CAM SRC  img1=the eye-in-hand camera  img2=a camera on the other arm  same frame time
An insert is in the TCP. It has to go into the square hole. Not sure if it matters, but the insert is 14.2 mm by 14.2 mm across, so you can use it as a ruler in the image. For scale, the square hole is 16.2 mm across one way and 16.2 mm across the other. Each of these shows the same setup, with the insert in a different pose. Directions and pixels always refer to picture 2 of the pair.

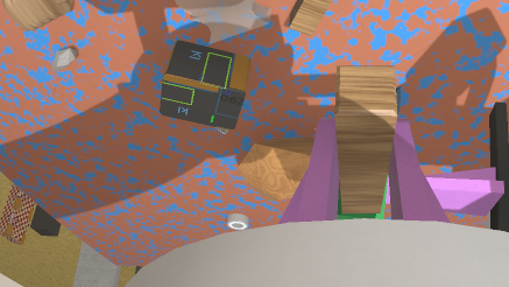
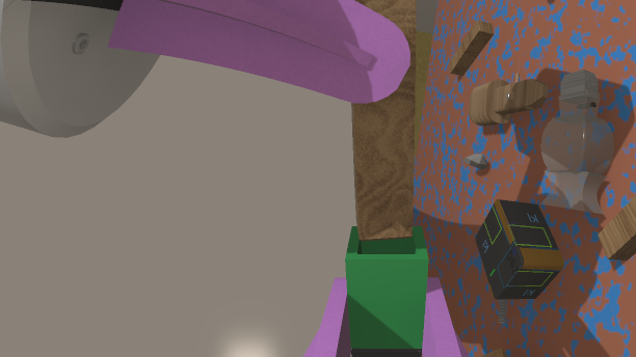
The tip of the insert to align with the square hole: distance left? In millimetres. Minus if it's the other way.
-1.2

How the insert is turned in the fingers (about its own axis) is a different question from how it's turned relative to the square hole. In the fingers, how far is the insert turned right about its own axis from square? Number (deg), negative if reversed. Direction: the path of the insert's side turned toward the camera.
0
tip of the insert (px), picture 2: [382, 230]
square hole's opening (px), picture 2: [386, 241]
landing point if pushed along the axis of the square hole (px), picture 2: [382, 243]

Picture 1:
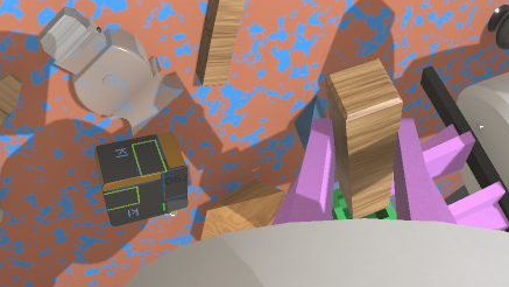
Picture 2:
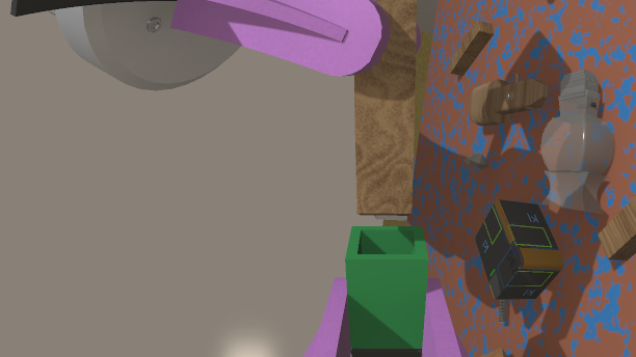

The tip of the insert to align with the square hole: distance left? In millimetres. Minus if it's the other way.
-0.7

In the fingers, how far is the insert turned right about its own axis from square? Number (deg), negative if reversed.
+22
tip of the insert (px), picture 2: [384, 207]
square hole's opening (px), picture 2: [386, 241]
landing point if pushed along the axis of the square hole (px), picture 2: [384, 241]

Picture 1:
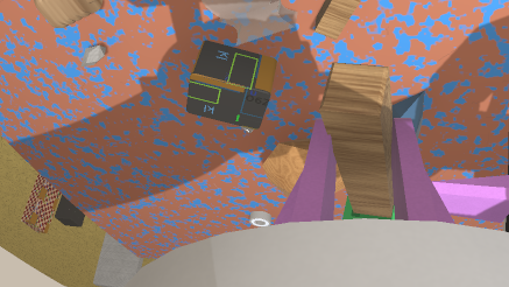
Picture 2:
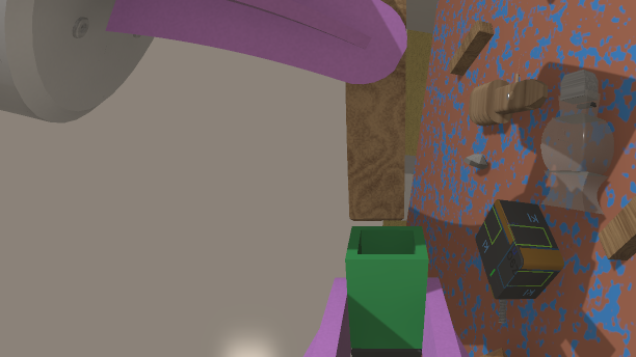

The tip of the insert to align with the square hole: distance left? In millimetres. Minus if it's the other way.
-2.7

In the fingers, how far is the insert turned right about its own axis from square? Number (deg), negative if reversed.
-10
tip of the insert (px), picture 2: [377, 213]
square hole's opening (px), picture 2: [386, 241]
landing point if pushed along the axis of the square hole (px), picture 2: [377, 242]

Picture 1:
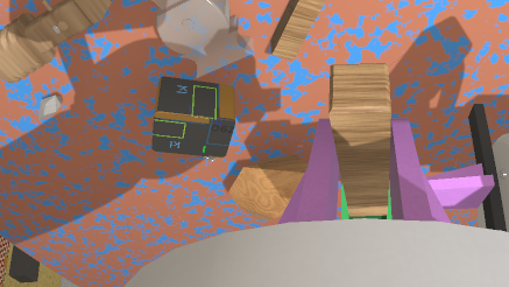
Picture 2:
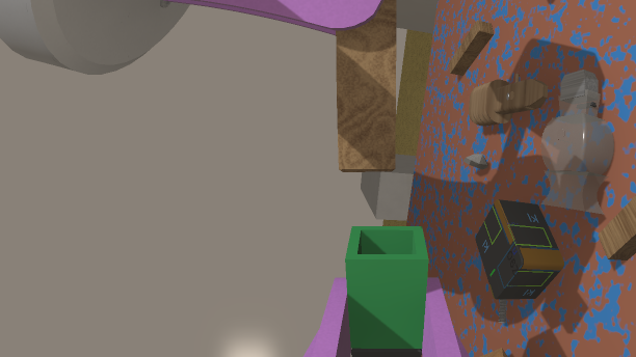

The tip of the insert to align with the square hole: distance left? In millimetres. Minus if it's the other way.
-5.0

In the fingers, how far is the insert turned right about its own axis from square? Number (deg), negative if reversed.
+1
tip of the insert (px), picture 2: [368, 167]
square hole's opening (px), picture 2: [386, 241]
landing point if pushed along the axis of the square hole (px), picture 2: [369, 240]
